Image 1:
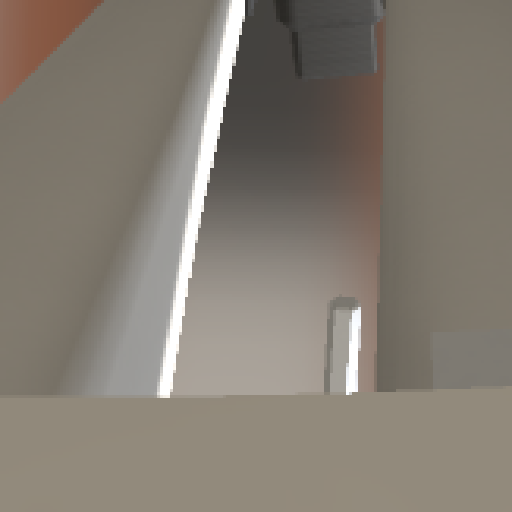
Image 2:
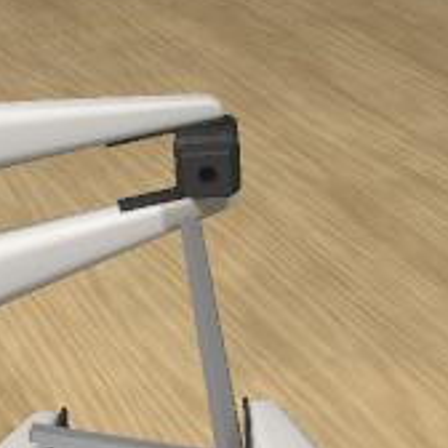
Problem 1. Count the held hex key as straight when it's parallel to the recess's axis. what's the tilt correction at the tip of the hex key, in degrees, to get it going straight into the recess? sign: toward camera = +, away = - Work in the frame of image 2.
-7°
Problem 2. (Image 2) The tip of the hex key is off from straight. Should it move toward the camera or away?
away
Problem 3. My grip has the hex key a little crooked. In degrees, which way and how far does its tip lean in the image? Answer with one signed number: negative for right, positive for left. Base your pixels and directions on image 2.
5°
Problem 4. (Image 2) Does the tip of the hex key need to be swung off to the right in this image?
Yes.
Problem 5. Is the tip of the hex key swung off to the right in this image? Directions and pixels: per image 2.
No.
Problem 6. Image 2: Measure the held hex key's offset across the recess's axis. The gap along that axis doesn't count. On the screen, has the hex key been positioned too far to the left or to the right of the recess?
It has been positioned too far to the left.
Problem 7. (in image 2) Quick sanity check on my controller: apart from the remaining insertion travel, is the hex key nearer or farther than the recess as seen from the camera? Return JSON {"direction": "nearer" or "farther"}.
{"direction": "farther"}
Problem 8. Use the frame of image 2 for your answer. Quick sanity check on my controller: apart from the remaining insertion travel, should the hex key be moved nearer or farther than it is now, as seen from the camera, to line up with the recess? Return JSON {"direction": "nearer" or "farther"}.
{"direction": "nearer"}
